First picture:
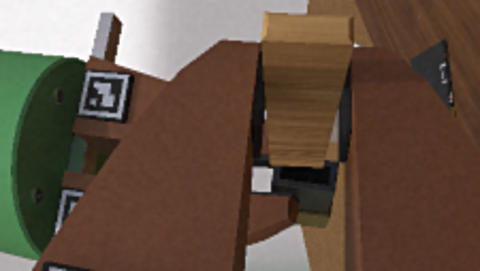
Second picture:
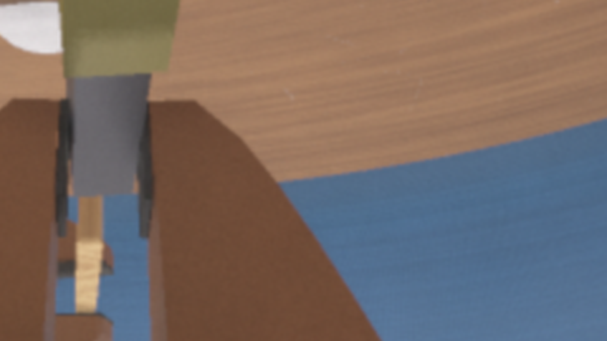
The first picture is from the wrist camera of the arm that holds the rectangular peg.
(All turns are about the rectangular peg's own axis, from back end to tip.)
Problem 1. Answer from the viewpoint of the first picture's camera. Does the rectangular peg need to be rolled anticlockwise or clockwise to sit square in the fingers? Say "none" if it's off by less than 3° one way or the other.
none
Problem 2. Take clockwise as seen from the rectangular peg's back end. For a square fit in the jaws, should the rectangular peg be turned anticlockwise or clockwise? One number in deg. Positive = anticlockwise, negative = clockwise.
0
